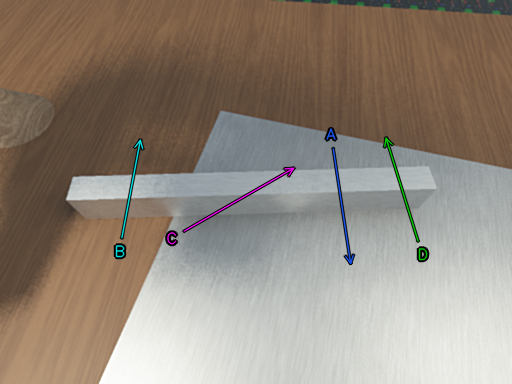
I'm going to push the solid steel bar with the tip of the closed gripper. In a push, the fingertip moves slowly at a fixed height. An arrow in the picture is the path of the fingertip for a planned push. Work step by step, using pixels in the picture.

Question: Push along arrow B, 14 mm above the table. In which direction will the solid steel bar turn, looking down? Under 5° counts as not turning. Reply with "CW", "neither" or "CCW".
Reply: Center of mass: (253, 193)
Path: (121, 238) to (140, 140)
Looking along the push, its line passes 93 mm left of the center of mass.
Pushing on the left turns it clockwise.
Answer: CW
